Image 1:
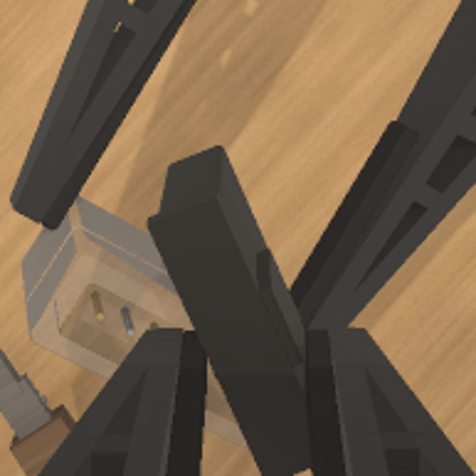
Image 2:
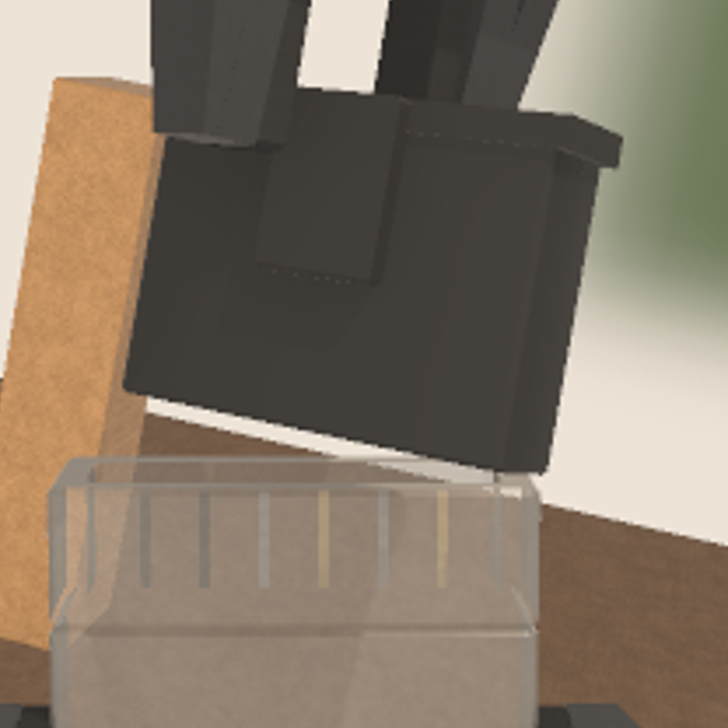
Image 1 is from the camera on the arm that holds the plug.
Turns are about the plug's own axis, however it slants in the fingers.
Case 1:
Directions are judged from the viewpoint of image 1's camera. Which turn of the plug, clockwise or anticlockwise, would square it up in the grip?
clockwise

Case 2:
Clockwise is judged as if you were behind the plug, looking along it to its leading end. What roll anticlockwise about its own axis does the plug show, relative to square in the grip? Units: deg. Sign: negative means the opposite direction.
+23
